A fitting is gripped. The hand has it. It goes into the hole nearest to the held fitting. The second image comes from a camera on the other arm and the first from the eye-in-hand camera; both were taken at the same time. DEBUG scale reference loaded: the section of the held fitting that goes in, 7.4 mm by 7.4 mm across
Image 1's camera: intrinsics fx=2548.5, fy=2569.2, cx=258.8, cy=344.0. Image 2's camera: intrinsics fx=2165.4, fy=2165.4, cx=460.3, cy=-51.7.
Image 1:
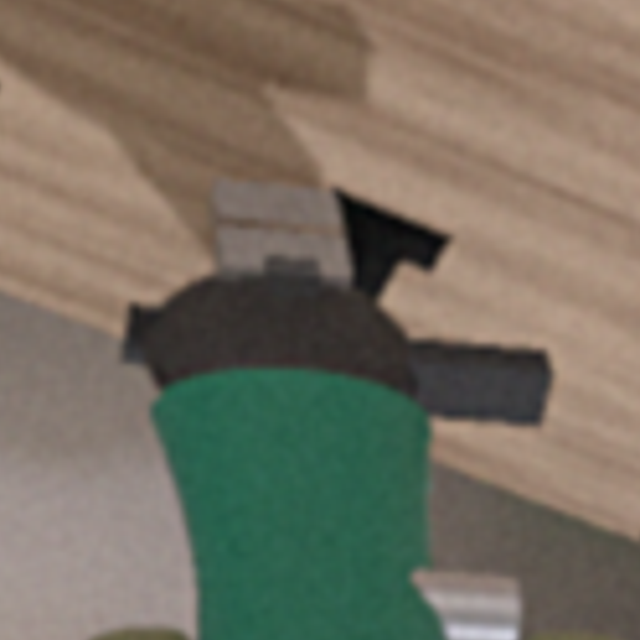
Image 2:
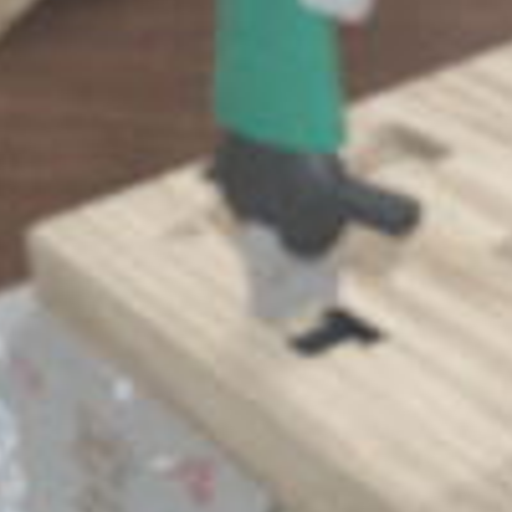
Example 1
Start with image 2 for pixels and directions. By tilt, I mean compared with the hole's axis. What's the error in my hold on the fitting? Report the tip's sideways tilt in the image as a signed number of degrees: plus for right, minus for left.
-2°

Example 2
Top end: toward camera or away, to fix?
away

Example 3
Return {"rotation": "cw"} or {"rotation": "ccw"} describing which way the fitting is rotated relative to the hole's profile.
{"rotation": "ccw"}

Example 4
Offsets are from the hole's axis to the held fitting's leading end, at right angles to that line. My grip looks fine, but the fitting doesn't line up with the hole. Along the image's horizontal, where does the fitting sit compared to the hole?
To the left of it.

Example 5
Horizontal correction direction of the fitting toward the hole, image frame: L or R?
R

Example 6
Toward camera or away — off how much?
5.4 mm away from the camera.
